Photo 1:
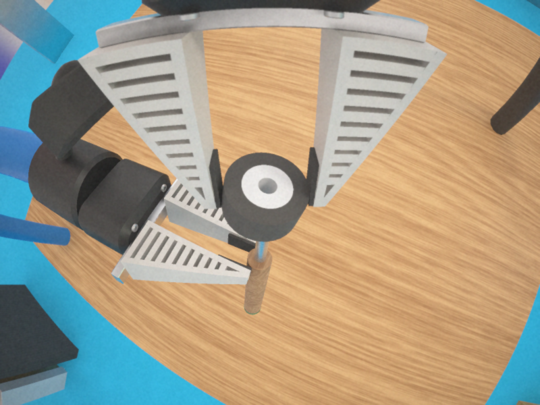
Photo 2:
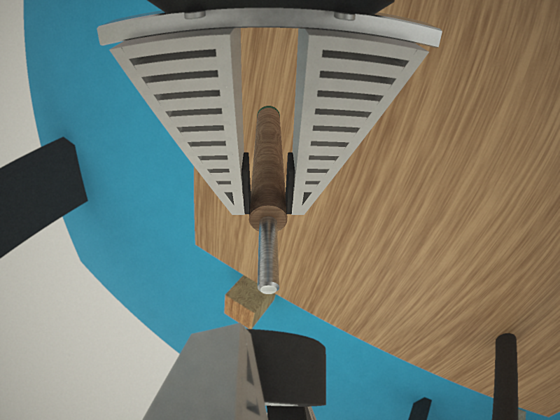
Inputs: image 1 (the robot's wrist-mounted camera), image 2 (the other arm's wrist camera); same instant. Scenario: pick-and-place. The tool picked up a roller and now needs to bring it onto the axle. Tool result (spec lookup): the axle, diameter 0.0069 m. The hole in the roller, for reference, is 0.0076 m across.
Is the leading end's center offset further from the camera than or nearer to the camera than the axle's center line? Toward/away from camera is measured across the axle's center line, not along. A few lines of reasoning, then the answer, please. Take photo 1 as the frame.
Photo 1: leading end at x=260, y=206, axle at x=264, y=229
Photo 2: leading end at x=261, y=346, axle at x=268, y=289
Let g be the gap along the axis, d the offset away from photo 1's camera, and s the offset to the right in photo 1
s ≈ -3.1 mm
In photo 1 it looks 9.8 mm out along the axis: 0.54 g + 0.84 d + 0.02 s = 9.8
In photo 2 it looks 15.5 mm out along the axis: 0.85 g - 0.13 d + 0.52 s = 15.5
Solving: g = 20.0 mm, d = -1.1 mm
Final answer: nearer
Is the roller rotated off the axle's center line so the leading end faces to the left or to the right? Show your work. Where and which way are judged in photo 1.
Leading end at x=260, y=206
10 mm back along its center line: x=264, y=193
If it were straight, that would be at x=262, y=191
The difference has a component of 2.8 px to the right
At about 2.49 px/mm, that's 2.8 / 2.49 = 1.1 mm
Its tail end leans asin(1.1 / 10) = 6° that way, so its leading end points to the left
Final answer: left
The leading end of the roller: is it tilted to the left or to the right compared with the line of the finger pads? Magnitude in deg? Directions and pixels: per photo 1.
left, 11°
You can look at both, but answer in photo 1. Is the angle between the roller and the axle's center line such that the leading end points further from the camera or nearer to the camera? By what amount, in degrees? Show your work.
If it were straight, the roller would be seen about 38° from end-on
It's seen about 32° from end-on
Its tail end leans 38 - 32 = 6° nearer to the camera, so its leading end points further from the camera
Final answer: further, 6°
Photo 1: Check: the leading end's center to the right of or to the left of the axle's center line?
left
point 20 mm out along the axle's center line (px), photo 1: x=268, y=205
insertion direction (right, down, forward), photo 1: [-0.10, 0.62, 0.78]
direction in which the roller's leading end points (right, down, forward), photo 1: [-0.20, 0.51, 0.83]
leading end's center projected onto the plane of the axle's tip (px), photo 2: x=262, y=285
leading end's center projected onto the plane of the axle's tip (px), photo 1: x=257, y=231
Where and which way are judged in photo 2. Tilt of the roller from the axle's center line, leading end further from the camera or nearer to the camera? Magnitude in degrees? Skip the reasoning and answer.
nearer, 8°
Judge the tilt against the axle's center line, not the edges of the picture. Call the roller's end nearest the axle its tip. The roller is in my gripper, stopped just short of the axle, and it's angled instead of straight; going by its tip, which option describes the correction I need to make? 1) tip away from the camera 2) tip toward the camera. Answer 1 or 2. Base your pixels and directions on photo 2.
1
